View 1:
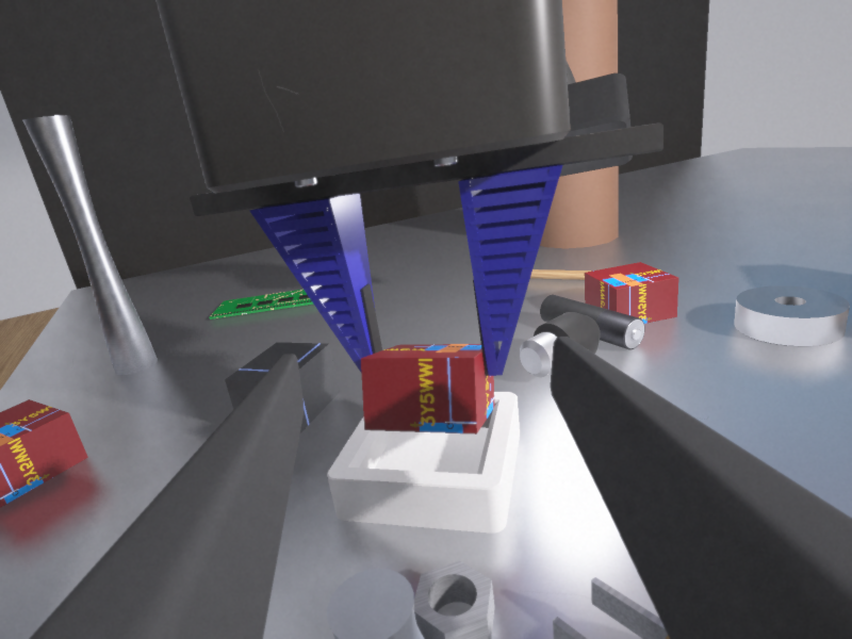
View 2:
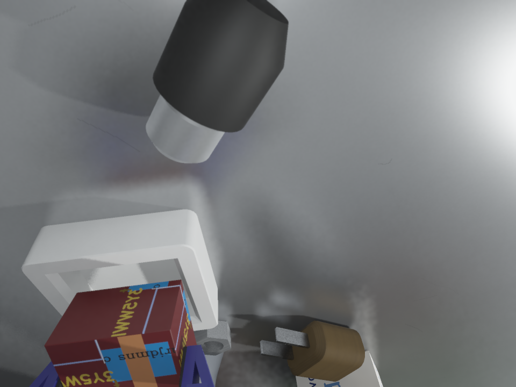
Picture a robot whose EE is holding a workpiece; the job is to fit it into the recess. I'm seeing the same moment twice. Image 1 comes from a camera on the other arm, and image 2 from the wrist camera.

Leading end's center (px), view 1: (434,417)
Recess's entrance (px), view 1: (429,430)
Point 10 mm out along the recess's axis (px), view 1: (425,402)
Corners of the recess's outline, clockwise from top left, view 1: (393,401), (492,402), (476,469), (356,463)
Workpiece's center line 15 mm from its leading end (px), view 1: (431,367)
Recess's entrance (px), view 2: (132,301)
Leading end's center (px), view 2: (141,325)
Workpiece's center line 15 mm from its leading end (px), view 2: (128,365)
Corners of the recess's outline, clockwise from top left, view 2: (54,277), (172,263), (195,320), (99,333)
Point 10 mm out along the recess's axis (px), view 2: (126,330)
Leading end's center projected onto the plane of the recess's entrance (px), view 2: (145,305)
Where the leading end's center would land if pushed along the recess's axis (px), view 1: (436,437)

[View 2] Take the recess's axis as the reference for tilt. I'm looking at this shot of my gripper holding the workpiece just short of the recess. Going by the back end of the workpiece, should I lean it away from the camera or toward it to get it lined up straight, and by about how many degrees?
Away from the camera, 16.8°

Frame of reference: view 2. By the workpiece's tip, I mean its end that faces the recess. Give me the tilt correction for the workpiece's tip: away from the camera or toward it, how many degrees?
Toward the camera, 16.8°

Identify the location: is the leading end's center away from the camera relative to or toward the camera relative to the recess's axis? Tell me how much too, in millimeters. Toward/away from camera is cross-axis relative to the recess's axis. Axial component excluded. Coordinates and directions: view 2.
2 mm away

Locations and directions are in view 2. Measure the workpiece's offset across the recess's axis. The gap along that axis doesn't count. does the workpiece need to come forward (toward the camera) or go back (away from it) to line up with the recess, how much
forward, 2 mm

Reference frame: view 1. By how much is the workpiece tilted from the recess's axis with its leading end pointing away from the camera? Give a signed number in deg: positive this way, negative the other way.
-17.2

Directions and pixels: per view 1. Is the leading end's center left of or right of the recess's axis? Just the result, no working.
Right
